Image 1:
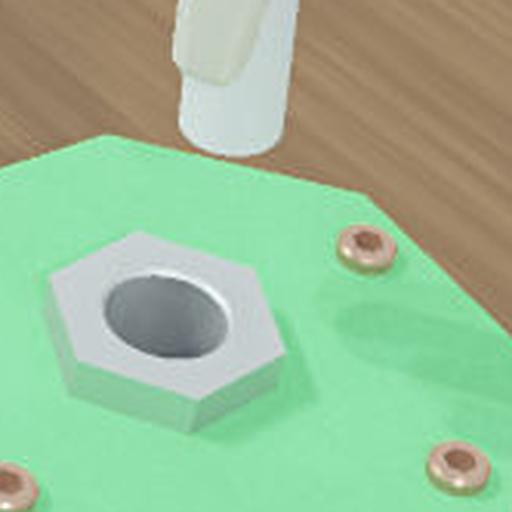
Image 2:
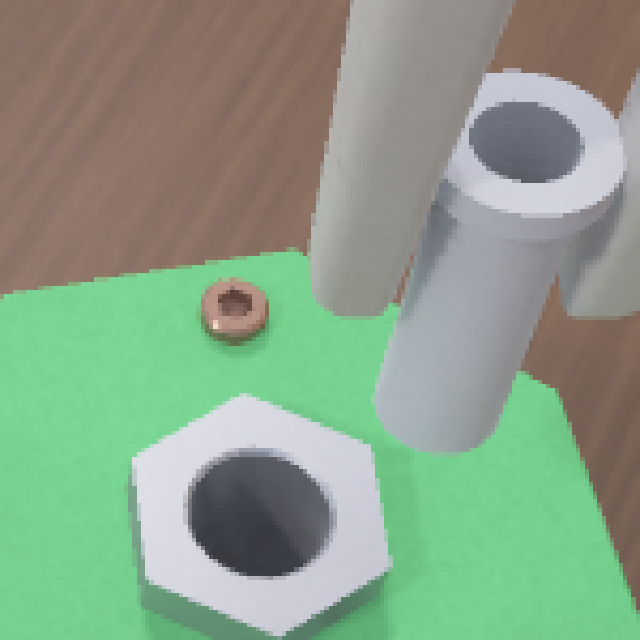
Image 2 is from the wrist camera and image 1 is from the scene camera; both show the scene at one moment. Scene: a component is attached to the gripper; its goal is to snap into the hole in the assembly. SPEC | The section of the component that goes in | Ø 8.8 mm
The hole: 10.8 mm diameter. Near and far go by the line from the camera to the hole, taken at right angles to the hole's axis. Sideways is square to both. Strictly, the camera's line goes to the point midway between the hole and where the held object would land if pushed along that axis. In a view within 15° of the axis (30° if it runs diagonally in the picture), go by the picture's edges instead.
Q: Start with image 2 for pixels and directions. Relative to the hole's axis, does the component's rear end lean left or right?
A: left

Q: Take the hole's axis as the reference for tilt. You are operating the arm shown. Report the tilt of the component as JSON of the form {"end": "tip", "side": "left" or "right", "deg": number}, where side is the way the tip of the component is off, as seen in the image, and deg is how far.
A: {"end": "tip", "side": "right", "deg": 2.6}

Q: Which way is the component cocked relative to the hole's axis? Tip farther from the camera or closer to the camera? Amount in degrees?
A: 5.4 deg closer

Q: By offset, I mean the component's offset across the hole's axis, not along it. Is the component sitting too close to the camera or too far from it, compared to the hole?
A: Too far

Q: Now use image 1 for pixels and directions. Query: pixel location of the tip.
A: (230, 124)

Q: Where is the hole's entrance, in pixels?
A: (167, 313)

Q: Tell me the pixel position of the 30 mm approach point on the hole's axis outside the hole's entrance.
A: (234, 38)

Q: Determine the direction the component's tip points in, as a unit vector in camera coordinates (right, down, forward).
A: [-0.11, 0.79, 0.61]

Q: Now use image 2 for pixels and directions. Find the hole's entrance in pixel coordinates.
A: (260, 512)

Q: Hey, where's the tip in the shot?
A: (437, 404)

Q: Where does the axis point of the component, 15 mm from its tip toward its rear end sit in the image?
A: (490, 247)

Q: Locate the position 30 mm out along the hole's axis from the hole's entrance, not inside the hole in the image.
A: (339, 258)

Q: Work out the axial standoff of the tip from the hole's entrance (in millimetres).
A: 13.7

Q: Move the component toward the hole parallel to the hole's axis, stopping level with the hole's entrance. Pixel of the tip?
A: (393, 508)

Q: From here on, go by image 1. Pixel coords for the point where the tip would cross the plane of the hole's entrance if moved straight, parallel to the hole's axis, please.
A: (201, 245)
